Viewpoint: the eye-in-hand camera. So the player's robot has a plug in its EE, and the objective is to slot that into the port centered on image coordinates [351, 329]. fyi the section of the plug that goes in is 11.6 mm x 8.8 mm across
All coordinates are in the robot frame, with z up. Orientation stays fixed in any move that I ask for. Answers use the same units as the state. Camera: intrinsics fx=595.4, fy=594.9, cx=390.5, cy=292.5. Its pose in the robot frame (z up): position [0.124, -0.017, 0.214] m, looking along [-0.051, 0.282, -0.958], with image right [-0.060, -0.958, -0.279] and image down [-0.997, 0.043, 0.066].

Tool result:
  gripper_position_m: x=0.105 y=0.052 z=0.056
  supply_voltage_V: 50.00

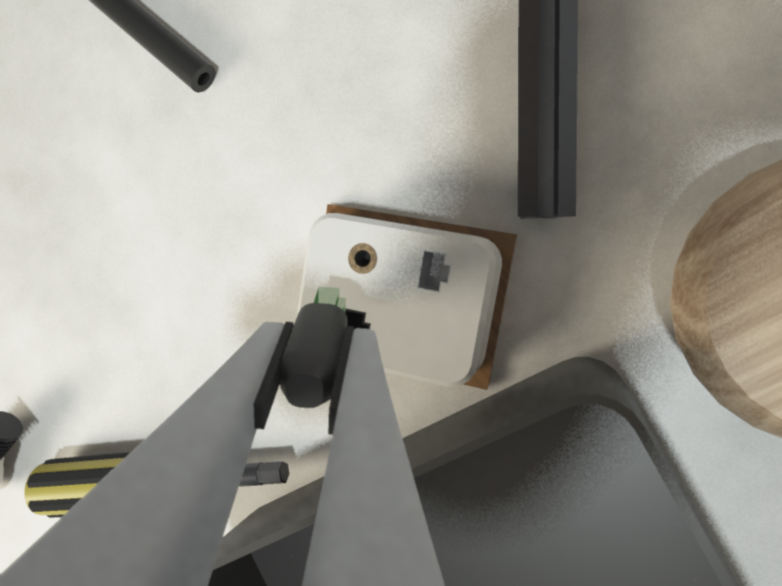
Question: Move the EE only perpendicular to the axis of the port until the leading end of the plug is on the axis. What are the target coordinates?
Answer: x=0.095 y=0.049 z=0.056
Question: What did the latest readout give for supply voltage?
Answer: 50.00 V
